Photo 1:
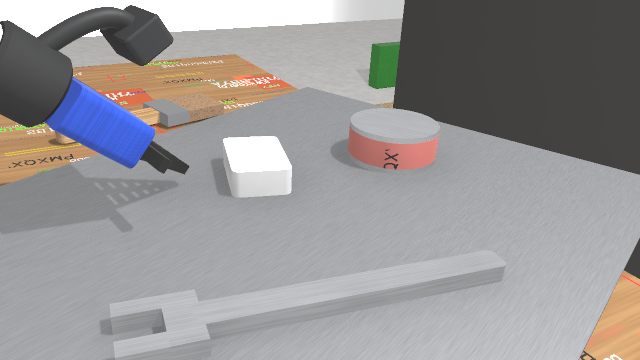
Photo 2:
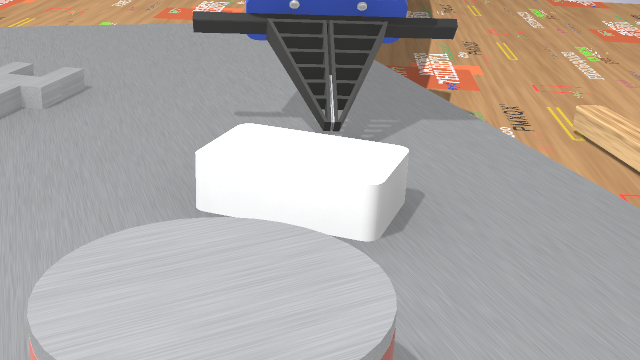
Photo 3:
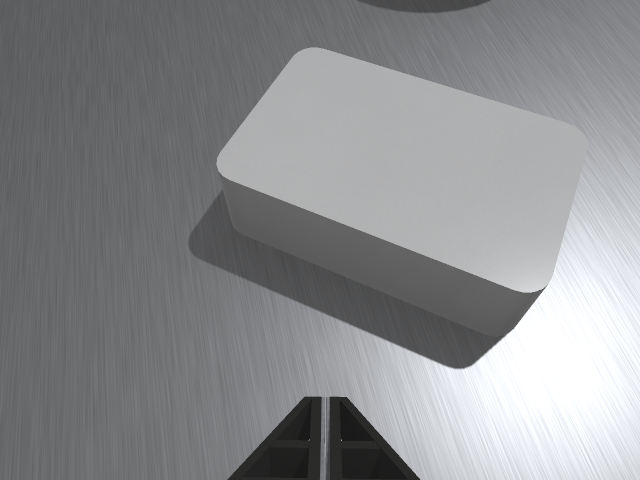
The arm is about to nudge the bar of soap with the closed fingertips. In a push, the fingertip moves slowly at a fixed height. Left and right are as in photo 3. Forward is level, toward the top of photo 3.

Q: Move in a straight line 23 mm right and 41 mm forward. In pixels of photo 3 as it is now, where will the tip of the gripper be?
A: (427, 231)

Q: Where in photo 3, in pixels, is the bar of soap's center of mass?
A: (398, 180)

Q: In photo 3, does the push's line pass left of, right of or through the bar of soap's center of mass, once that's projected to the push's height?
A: Right of it

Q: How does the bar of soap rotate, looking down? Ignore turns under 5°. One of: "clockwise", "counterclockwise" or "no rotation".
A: counterclockwise
